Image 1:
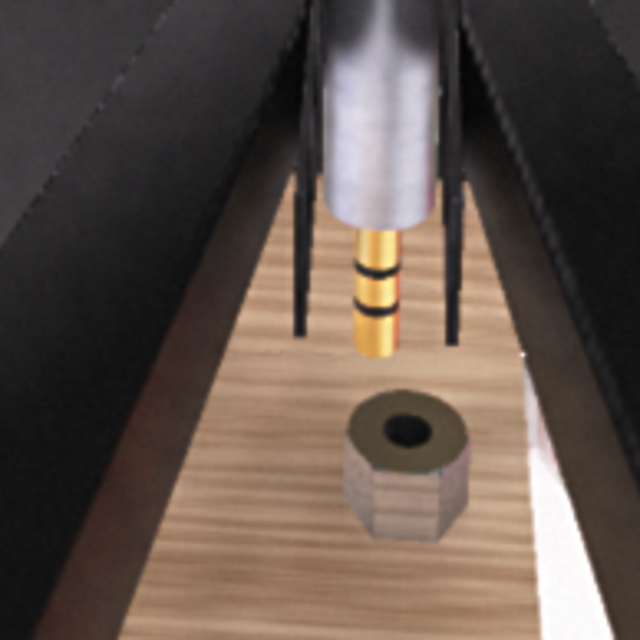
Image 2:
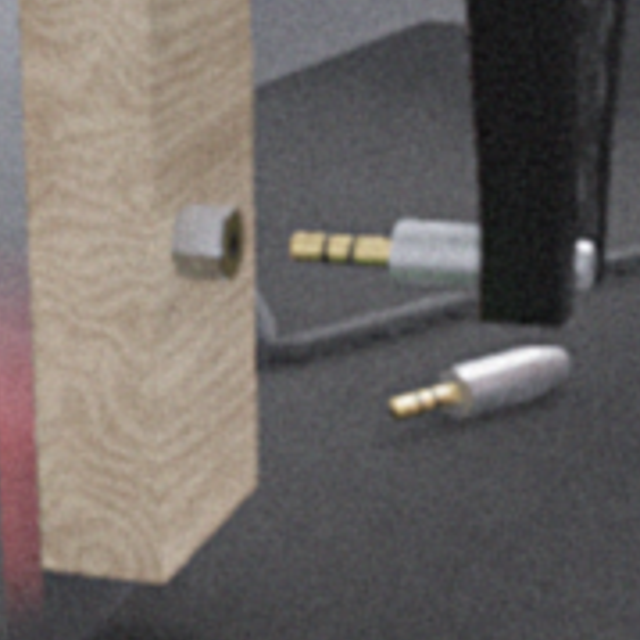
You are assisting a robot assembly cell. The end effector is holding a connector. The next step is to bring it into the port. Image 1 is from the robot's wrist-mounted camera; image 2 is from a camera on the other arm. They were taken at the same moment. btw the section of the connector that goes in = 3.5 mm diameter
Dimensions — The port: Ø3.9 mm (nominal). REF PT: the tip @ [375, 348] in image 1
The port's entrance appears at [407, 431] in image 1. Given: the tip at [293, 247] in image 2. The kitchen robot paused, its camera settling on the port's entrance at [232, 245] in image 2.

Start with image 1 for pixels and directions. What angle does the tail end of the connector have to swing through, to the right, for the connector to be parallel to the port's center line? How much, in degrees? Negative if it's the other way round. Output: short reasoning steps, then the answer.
Tip at [375, 348]
30 mm back along its center line: [383, 11]
If it were straight, that would be at [383, 11]
The difference has a component of 0.0 px to the left
At about 13.68 px/mm, that's 0.0 / 13.68 = 0.0 mm
Its tail end leans asin(0.0 / 30) = 0° that way
Final answer: 0
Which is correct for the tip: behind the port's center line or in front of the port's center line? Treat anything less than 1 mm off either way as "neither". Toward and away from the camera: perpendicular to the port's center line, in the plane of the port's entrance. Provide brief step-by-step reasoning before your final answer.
Image 1: tip at [375, 348], port at [407, 431]
Image 2: tip at [293, 247], port at [232, 245]
Let g be the gap along the axis, d the offset away from image 1's camera, and s the offset to the right in image 1
s ≈ -2.7 mm
In image 1 it looks 5.9 mm out along the axis: 0.76 g + 0.65 d + 0.01 s = 5.9
In image 2 it looks -0.2 mm across the axis (down is positive): 0.96 d + 0.28 s = -0.2
Solving: g = 7.3 mm, d = 0.6 mm
Final answer: neither
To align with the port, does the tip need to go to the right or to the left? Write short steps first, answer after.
Tip at [375, 348], port at [407, 431]
Gap along the axis ≈ 7.3 mm
Pushed straight in, it lands at [373, 423]
Its miss has a component of 34.0 px to the left
Scale that way ≈ 12.69 px/mm
Offset = 34.0 / 12.69 = 2.7 mm
Final answer: right
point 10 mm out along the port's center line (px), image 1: [410, 326]
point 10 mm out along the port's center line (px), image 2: [307, 250]
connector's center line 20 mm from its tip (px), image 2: [445, 258]
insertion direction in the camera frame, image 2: [-0.90, -0.11, 0.42]
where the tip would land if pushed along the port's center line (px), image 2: [239, 243]
